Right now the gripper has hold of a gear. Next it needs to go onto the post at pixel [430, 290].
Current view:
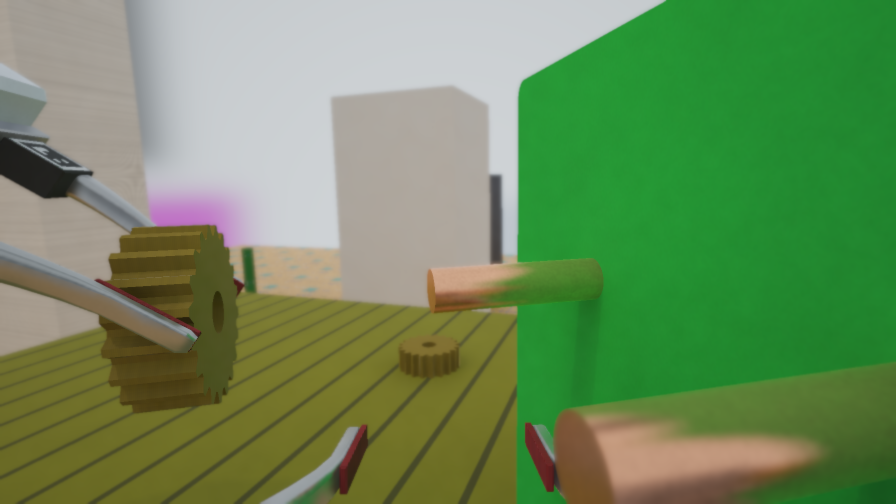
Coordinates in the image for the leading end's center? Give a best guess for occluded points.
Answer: (218, 312)
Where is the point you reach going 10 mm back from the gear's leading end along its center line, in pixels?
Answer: (177, 315)
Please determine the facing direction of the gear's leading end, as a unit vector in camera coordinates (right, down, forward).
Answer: [0.97, -0.06, 0.22]
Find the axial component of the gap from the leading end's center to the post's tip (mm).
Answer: 53 mm
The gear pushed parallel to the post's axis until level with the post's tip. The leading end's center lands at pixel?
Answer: (415, 296)
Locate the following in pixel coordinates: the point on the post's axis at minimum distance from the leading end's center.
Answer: (184, 309)
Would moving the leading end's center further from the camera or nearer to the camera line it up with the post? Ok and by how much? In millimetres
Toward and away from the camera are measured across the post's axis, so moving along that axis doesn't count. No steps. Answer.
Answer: nearer, 26 mm
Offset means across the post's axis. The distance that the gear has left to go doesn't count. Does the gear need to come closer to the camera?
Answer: Yes.
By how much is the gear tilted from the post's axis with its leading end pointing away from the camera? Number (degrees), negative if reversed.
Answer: 0
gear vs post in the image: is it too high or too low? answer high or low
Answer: low
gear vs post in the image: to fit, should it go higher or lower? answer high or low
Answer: high
